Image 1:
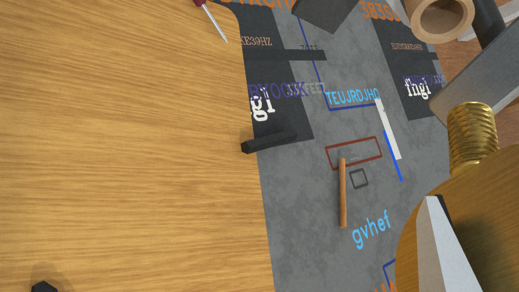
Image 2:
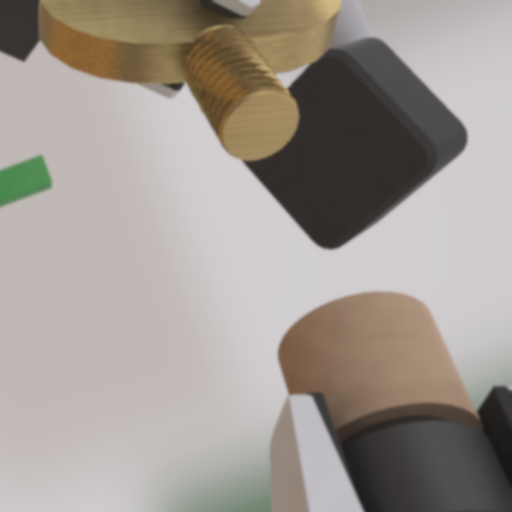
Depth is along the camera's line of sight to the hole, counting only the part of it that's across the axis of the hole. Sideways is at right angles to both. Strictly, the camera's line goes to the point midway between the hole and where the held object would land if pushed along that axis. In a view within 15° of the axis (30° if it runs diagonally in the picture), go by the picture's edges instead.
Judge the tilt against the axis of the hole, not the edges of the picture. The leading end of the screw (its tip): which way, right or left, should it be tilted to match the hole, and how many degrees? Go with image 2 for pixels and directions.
Left, 7°
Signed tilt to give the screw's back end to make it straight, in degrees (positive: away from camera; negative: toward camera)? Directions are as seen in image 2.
-4°
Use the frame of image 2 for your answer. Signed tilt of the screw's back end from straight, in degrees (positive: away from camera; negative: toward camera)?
+4°
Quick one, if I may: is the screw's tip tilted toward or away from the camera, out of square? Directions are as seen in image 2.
Toward
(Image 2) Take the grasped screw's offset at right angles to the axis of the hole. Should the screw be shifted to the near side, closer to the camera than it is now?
No
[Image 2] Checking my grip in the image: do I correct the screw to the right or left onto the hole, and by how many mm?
Right, 1.5 mm
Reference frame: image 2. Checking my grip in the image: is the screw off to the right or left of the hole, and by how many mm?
Left, 1.5 mm
